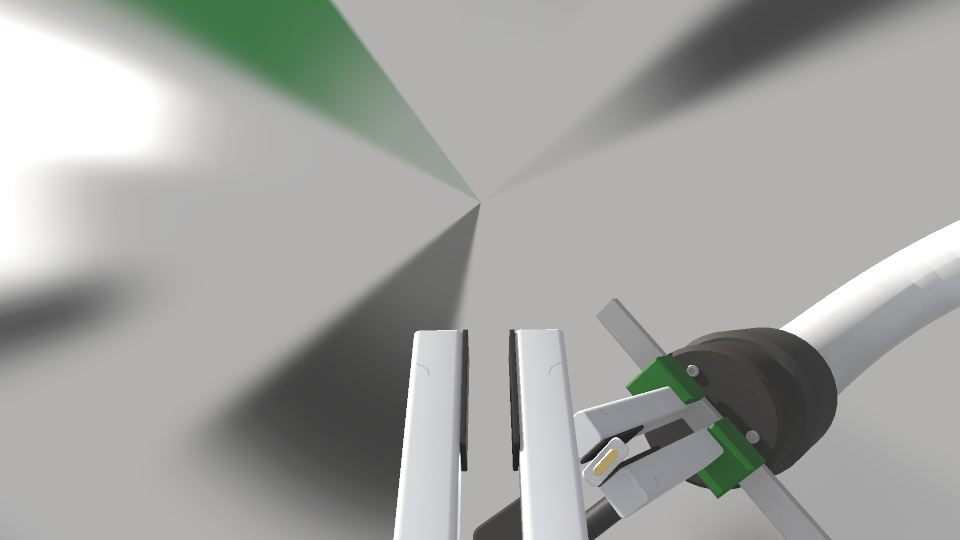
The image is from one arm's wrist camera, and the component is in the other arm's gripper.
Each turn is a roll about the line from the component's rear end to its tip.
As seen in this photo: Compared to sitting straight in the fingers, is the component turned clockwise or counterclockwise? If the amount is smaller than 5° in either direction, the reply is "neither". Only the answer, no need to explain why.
counterclockwise
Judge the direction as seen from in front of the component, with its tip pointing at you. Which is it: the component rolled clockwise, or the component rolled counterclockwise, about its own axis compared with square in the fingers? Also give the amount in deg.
9° counterclockwise
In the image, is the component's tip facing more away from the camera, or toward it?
toward
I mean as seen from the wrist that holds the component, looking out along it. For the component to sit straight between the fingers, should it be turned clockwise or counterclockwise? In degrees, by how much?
9° counterclockwise
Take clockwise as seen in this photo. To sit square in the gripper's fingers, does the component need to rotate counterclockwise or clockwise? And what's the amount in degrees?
9° clockwise
